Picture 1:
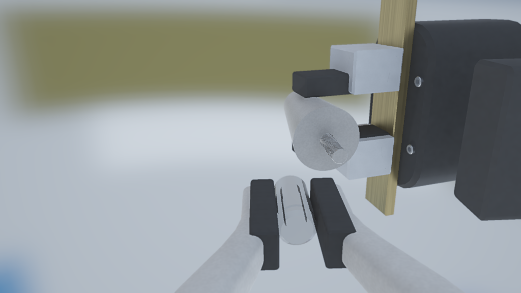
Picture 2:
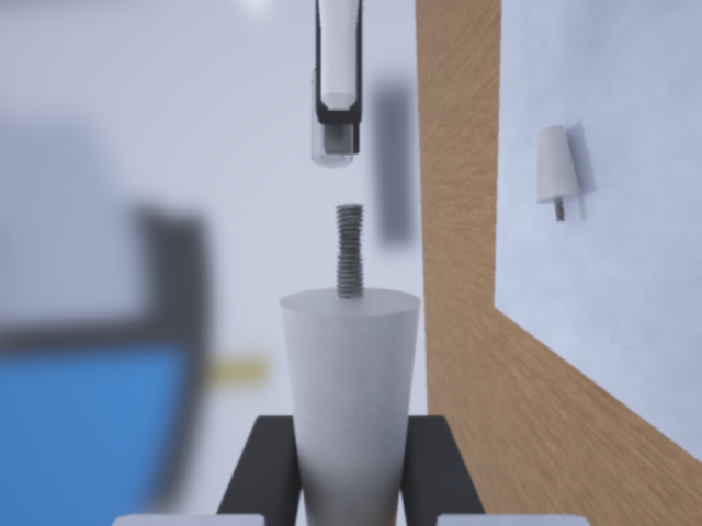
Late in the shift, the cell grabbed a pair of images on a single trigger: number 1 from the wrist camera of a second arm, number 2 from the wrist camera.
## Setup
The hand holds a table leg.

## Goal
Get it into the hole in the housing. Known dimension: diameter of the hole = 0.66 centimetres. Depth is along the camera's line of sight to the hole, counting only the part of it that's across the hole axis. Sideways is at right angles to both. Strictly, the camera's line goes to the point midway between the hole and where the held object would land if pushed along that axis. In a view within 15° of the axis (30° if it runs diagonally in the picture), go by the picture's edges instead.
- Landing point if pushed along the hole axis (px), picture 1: (350, 175)
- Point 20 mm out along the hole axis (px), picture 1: (285, 166)
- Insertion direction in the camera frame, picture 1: [0.02, 0.34, -0.94]
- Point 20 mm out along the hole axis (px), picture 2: (332, 234)
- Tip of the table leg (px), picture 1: (340, 156)
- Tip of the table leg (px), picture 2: (349, 204)
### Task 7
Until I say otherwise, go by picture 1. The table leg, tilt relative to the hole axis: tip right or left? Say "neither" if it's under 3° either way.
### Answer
Right
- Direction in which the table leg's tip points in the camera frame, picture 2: [-0.01, -1.00, -0.07]
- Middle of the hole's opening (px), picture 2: (332, 160)
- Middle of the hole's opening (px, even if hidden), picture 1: (289, 190)
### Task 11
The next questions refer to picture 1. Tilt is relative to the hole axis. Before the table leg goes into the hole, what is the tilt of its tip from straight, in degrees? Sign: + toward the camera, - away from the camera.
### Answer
-2°
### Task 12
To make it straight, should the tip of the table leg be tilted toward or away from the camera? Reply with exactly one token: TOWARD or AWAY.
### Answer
TOWARD
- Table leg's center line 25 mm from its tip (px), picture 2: (350, 328)
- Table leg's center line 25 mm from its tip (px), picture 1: (322, 134)
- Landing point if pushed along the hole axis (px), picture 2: (349, 122)
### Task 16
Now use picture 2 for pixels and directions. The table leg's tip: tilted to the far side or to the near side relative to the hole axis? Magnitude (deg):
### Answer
5° to the near side
